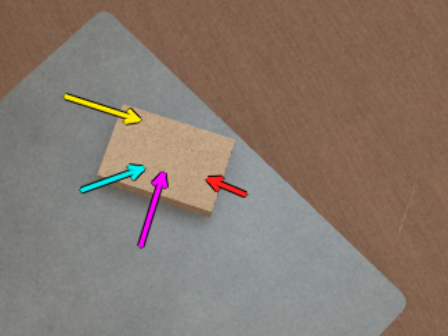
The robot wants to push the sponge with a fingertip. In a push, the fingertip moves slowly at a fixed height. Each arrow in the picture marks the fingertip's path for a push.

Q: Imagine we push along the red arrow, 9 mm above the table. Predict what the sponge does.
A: It slides along with almost no turn.

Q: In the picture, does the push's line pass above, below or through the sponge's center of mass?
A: Through it

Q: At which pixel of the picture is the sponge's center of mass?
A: (166, 161)

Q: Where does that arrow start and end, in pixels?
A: From (244, 194) to (209, 179)
